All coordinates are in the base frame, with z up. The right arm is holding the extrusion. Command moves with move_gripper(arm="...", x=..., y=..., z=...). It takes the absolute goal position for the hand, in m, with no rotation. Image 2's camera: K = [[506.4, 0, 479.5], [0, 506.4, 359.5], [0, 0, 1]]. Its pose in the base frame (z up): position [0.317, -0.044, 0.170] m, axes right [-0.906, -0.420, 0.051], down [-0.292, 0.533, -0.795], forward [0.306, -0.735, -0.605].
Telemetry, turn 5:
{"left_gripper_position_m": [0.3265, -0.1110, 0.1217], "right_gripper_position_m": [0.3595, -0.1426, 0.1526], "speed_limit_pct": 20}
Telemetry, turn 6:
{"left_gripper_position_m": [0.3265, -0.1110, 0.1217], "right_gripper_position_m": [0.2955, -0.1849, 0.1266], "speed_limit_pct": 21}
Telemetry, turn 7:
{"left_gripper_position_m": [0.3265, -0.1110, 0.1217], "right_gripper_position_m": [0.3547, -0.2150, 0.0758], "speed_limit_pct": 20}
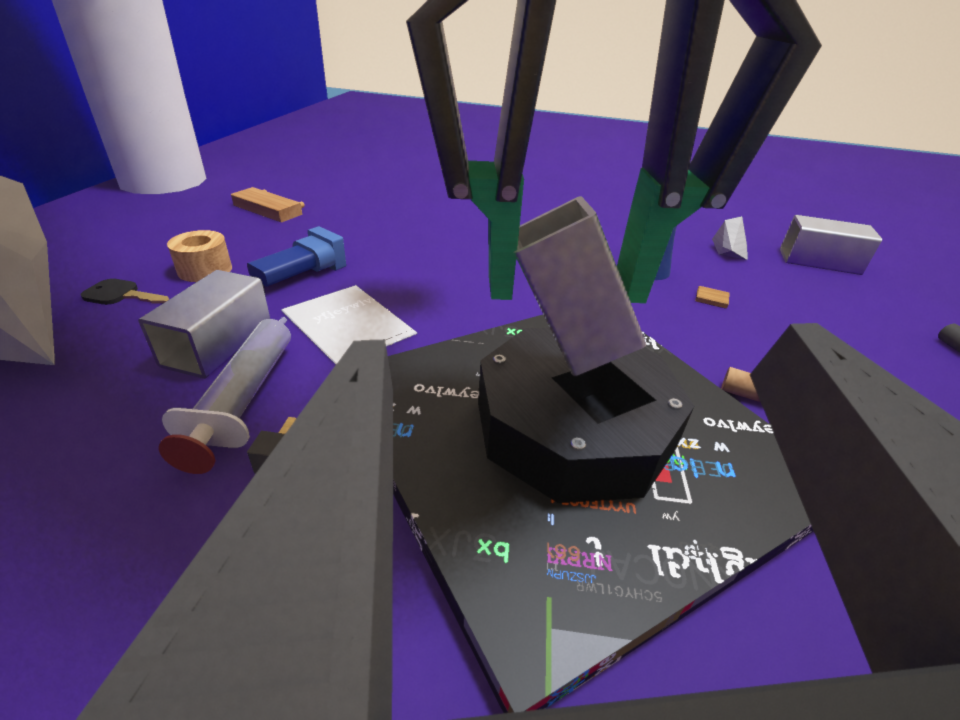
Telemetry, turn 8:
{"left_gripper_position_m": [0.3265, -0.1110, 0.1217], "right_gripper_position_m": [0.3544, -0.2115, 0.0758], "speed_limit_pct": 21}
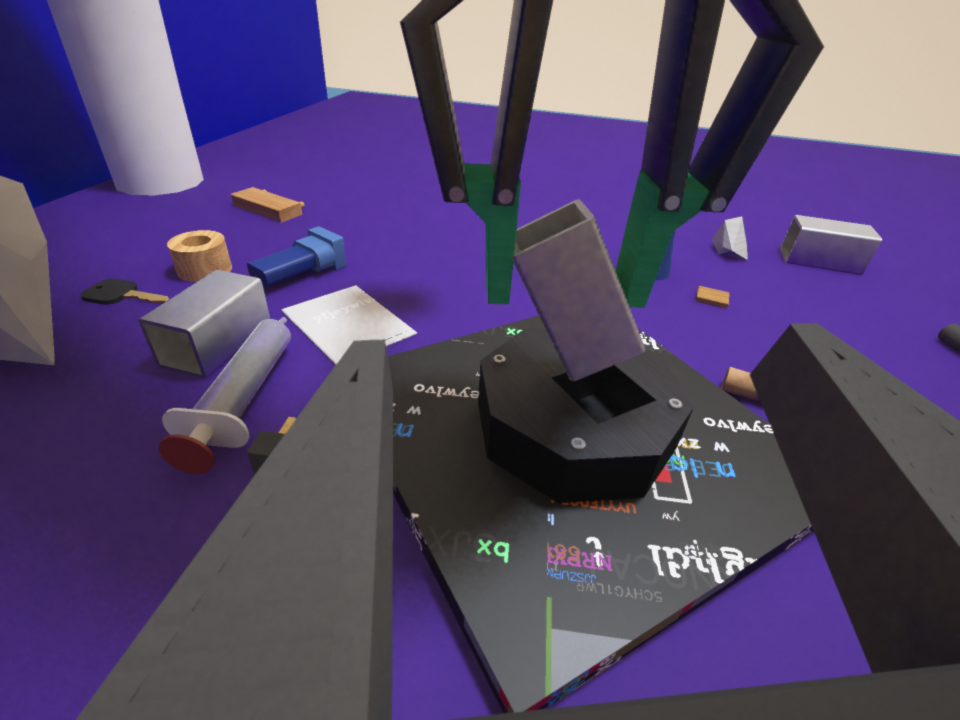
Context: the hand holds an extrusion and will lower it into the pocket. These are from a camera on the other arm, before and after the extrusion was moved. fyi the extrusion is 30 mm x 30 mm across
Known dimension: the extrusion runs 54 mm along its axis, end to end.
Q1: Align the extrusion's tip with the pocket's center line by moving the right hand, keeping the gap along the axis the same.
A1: move_gripper(arm="right", x=0.3491, y=-0.2092, z=0.0758)
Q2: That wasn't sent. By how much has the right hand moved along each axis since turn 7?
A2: [-0.0003, 0.0035, 0.0000]
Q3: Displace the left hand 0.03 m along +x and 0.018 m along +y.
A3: move_gripper(arm="left", x=0.3565, y=-0.0930, z=0.1217)
